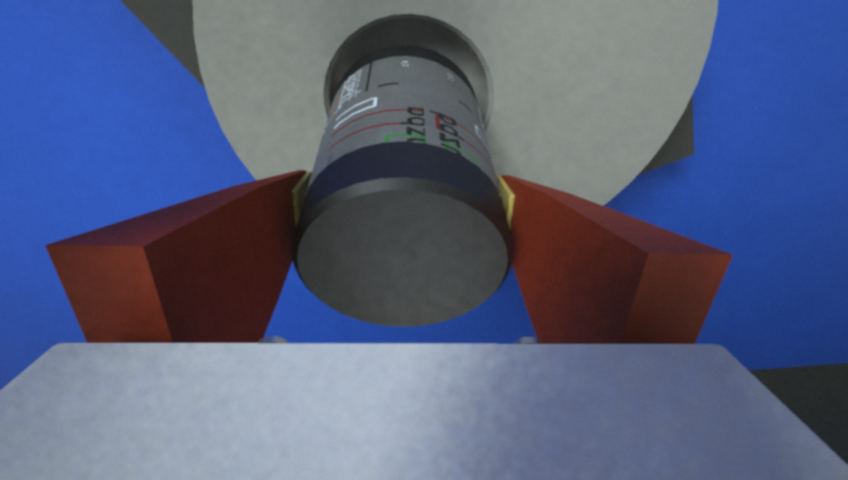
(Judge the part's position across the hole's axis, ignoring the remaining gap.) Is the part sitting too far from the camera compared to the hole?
Yes

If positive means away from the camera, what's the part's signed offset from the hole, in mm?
+2 mm

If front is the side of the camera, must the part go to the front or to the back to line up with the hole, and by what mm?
To the front, 2 mm.

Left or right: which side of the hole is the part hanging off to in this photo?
left
